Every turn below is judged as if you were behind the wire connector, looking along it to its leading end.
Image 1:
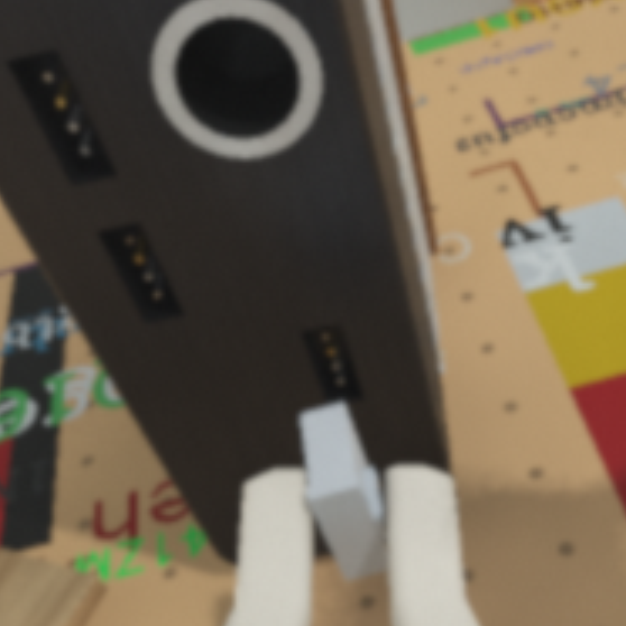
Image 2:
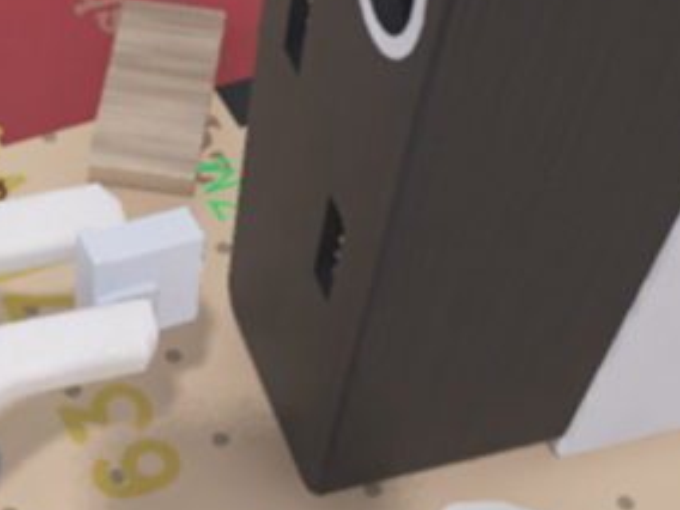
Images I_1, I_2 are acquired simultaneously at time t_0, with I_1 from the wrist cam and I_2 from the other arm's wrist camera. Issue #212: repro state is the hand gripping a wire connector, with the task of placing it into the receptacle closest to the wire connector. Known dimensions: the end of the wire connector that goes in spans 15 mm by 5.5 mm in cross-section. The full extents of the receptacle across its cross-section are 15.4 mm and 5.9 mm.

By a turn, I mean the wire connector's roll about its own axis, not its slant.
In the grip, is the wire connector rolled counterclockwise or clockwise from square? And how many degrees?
13° counterclockwise
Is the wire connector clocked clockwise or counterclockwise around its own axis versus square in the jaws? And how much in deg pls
13° counterclockwise
